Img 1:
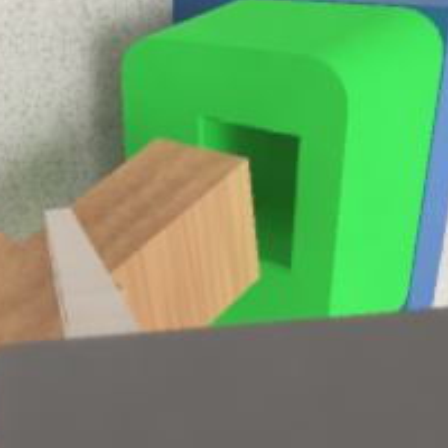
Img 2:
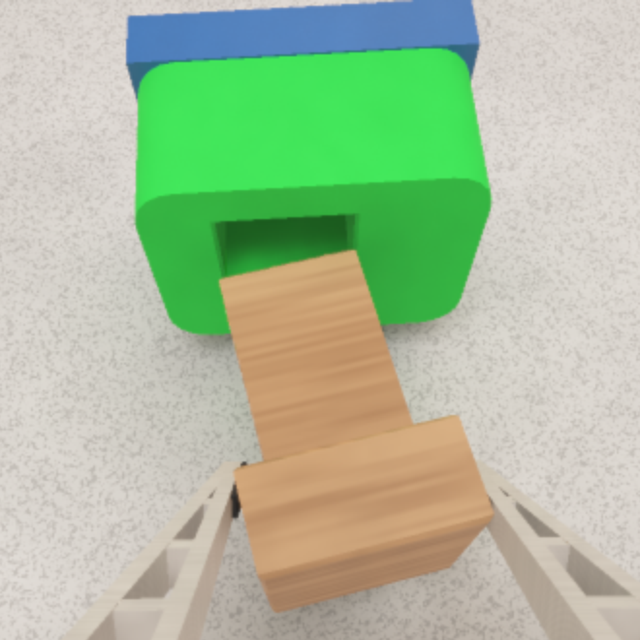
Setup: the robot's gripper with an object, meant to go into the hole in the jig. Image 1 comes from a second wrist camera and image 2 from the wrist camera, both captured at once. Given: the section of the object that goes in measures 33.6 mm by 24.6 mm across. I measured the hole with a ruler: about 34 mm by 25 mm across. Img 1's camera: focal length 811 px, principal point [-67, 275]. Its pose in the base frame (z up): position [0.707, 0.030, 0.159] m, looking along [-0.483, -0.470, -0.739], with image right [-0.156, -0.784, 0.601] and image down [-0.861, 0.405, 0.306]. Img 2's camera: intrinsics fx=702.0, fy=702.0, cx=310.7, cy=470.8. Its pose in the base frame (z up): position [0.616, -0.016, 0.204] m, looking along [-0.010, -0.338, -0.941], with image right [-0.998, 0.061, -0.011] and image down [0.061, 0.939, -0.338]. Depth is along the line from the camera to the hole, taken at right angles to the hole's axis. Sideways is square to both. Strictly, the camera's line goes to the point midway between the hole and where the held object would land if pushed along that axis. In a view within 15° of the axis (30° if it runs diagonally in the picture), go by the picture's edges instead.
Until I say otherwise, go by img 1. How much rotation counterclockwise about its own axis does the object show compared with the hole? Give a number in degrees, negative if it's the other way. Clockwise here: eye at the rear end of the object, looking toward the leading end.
0
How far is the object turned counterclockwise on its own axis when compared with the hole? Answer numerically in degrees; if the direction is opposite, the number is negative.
0
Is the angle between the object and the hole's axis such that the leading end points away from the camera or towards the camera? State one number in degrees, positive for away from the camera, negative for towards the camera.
-7
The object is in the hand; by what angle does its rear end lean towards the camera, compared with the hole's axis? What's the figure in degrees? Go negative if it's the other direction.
-7
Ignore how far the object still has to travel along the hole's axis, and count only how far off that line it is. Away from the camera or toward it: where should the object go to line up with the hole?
Toward it
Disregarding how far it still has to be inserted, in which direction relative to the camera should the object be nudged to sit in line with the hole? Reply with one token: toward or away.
toward
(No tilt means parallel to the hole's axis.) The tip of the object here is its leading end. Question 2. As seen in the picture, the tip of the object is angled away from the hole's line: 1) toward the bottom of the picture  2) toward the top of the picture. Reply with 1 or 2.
2
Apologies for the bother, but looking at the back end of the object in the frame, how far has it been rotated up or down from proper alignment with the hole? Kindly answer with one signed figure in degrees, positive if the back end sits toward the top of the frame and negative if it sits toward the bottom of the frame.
-8°
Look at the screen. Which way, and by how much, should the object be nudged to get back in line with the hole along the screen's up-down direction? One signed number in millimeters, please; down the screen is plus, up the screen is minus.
+1.9 mm
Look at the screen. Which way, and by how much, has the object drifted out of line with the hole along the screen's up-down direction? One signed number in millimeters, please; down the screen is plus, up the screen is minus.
-1.9 mm
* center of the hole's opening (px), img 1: [244, 194]
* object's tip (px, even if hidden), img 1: [211, 205]
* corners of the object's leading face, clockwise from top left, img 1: [165, 140], [246, 159], [257, 269], [182, 243]
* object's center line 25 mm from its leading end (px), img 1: [144, 262]
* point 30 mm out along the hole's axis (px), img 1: [164, 242]
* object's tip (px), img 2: [288, 290]
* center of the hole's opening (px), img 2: [287, 253]
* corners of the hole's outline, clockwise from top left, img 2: [214, 224], [355, 216], [351, 278], [227, 285]
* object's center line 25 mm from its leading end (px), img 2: [312, 374]
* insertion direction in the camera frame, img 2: [-0.06, -0.94, 0.34]
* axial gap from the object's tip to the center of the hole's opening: 9.4 mm
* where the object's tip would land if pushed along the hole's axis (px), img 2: [286, 259]
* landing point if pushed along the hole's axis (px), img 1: [235, 191]
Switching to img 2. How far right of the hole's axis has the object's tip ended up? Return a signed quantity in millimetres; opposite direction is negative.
-0.3
